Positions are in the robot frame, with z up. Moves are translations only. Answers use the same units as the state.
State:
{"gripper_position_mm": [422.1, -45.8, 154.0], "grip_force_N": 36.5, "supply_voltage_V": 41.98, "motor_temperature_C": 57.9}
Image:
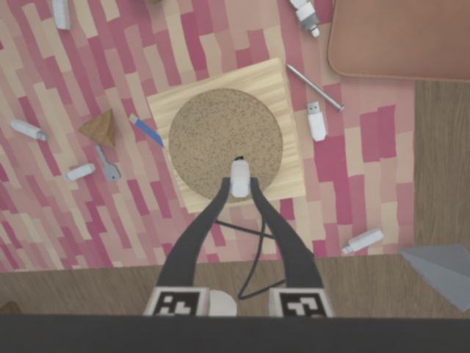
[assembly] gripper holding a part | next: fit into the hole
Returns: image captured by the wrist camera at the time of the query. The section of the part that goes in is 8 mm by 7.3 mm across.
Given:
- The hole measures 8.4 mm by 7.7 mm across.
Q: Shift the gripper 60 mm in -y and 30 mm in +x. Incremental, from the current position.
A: [30.0, -60.0, 0.0]
